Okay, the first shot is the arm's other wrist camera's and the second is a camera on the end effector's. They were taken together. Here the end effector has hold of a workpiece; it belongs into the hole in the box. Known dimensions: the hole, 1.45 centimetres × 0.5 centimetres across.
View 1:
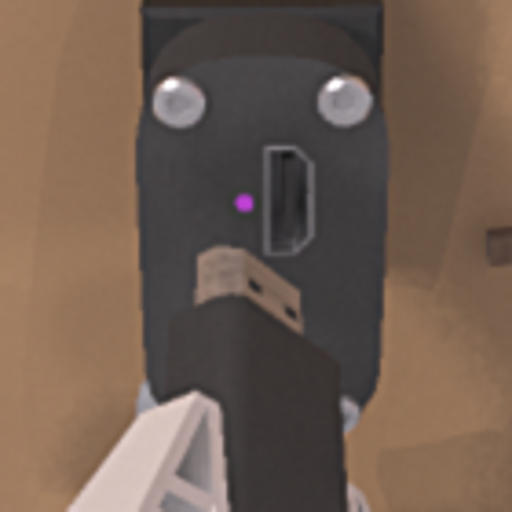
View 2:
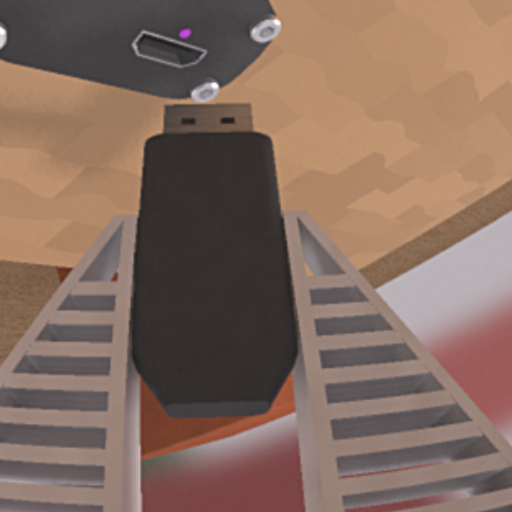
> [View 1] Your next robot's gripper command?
Swing the workpiece's tail end 20° towards the camera, pivoting on its tip. Roll it 38° clockwise, as seen from its tail end. Move the workpiece 3.9 mm right. Then slide it straight in.
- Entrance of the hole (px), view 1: (289, 201)
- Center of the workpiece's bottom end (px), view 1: (255, 277)
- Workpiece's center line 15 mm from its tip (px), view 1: (256, 390)
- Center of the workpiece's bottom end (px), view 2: (207, 112)
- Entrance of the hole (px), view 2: (167, 51)
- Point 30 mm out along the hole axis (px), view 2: (216, 188)
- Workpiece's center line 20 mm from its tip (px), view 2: (210, 210)
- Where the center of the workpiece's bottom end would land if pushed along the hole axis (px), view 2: (180, 37)
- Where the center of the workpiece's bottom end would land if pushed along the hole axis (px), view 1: (256, 202)
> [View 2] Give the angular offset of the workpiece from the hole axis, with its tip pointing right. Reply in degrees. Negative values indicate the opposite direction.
13
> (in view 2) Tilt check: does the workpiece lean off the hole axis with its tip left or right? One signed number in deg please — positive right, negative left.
13
